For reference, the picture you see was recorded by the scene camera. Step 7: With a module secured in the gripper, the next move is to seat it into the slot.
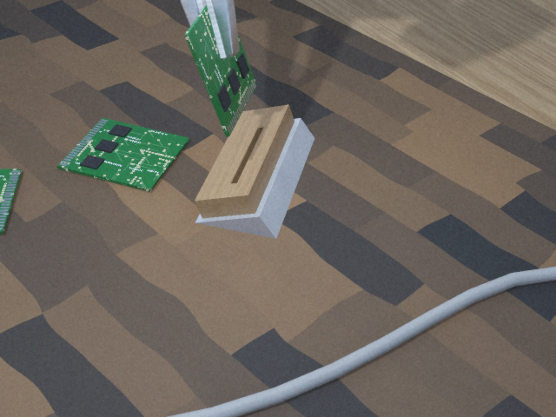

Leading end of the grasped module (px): [242, 110]
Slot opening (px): [247, 153]
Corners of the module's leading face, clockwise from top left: [253, 86], [256, 85], [229, 136], [226, 137]
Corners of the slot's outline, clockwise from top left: [257, 127], [263, 126], [236, 182], [230, 183]
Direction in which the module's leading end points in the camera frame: [0.31, 0.78, 0.54]
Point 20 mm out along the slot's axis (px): [233, 116]
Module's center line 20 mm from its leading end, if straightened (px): [227, 70]
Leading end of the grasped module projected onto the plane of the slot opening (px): [257, 150]
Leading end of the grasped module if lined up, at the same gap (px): [232, 113]
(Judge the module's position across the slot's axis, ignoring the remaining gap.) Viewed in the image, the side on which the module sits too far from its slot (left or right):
Right
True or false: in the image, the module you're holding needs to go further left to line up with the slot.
True
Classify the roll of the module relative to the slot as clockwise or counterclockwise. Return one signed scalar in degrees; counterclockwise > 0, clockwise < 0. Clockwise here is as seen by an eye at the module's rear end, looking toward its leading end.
0.0
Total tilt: 0.7°
